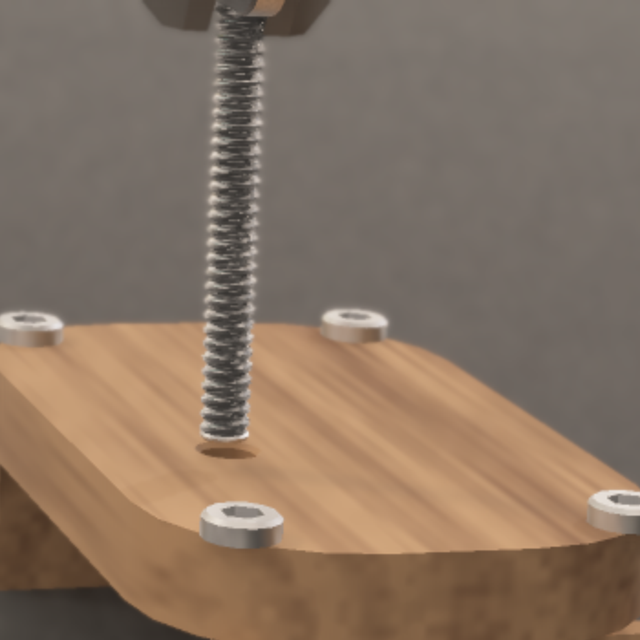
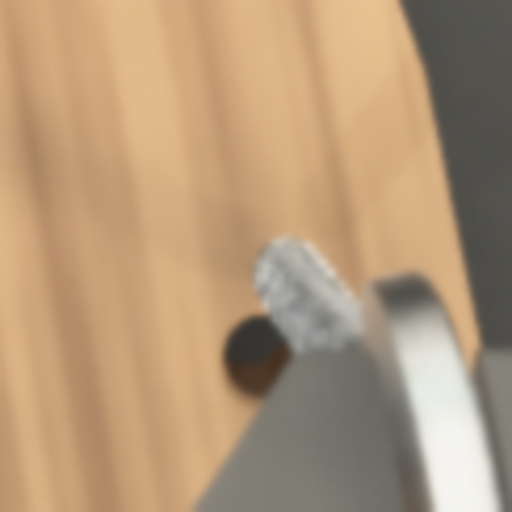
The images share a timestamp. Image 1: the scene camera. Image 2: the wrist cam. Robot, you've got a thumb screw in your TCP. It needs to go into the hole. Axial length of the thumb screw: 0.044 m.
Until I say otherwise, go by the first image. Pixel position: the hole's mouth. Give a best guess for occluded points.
(228, 450)
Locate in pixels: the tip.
(224, 437)
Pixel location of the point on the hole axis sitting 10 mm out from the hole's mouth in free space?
(235, 327)
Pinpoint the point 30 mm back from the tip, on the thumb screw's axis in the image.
(239, 55)
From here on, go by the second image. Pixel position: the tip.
(287, 273)
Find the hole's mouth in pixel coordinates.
(263, 358)
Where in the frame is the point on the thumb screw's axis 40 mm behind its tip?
(447, 493)
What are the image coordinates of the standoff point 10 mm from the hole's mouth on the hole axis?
(286, 410)
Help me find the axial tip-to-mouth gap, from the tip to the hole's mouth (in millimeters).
2.4 mm
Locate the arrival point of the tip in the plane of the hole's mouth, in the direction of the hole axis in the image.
(281, 263)
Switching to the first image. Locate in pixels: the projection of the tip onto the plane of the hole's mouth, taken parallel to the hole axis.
(222, 466)
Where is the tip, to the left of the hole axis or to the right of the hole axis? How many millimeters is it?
Left, 0.4 mm
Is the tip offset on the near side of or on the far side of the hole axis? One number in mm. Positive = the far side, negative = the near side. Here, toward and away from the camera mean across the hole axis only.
-5.1
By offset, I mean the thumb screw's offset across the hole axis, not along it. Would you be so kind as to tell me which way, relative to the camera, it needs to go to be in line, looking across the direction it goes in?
Away from the camera
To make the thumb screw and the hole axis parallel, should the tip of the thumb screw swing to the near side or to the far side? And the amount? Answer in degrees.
Near side, 1°
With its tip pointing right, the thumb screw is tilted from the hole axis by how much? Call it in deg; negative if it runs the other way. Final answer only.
1
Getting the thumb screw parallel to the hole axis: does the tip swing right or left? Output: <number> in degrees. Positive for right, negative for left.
-1
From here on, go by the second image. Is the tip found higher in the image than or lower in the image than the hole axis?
Higher
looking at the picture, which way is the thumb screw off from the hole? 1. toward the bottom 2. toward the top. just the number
2
